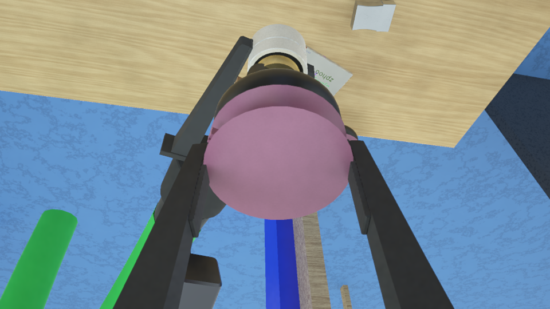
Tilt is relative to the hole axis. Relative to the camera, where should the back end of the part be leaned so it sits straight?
Away from the camera

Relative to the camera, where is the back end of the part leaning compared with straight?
Toward the camera
